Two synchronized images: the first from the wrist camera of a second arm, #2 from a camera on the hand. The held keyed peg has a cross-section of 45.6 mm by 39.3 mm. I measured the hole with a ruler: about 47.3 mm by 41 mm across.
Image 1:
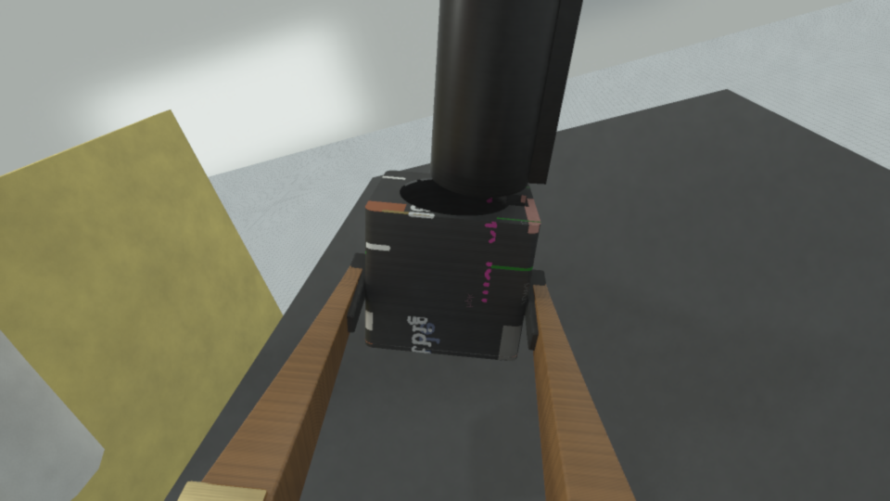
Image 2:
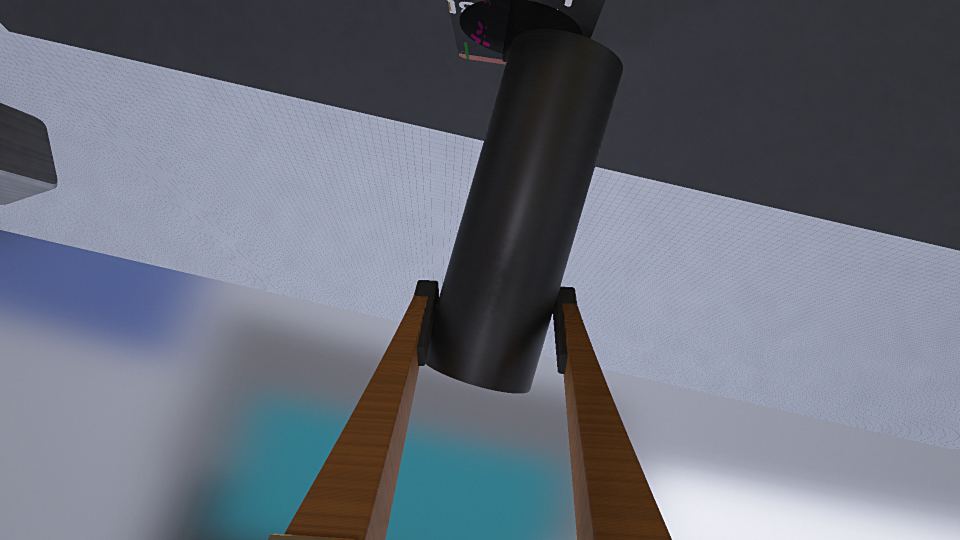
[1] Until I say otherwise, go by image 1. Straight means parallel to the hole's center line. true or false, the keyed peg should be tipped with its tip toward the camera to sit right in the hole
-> true
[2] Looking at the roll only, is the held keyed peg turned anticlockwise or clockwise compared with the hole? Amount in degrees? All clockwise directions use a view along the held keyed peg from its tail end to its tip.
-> 4° anticlockwise
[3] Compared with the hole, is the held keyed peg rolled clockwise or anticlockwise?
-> Anticlockwise
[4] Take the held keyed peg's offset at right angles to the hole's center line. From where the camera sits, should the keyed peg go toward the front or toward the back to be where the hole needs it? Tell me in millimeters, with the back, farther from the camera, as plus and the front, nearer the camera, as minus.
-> -17 mm
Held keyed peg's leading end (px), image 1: (479, 174)
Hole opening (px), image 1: (455, 194)
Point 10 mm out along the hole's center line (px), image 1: (457, 168)
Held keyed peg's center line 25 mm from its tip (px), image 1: (486, 112)
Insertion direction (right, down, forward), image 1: [-0.08, 0.89, 0.44]
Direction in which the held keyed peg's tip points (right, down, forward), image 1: [-0.07, 0.84, 0.54]
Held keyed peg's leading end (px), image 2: (566, 58)
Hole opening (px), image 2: (520, 31)
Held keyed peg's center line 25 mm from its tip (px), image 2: (546, 128)
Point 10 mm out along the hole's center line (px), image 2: (515, 61)
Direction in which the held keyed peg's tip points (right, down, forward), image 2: [0.28, -0.96, -0.01]
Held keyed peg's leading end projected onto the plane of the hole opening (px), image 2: (568, 50)
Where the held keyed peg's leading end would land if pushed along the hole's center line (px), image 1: (478, 182)
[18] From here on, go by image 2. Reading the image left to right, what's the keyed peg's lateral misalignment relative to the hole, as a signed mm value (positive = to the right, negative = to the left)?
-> +17 mm
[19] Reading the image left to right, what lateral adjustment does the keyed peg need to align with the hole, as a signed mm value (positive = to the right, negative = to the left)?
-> -17 mm
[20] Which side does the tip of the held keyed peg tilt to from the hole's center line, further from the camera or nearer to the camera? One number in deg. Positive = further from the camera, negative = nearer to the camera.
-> 0
